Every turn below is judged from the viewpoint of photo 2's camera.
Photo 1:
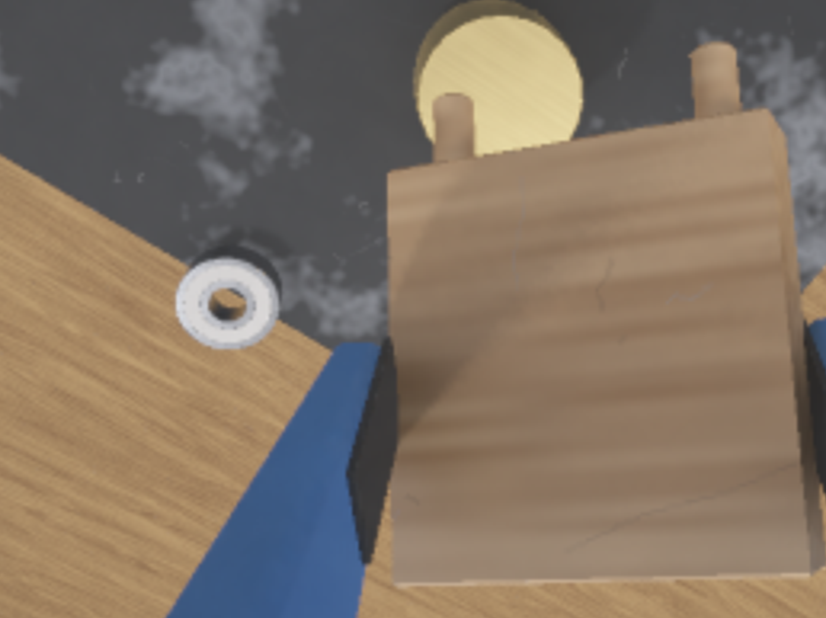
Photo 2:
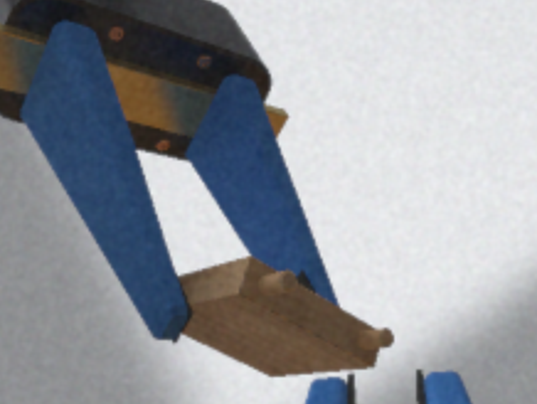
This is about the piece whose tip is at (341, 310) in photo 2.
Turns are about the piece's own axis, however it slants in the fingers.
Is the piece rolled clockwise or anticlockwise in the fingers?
Clockwise
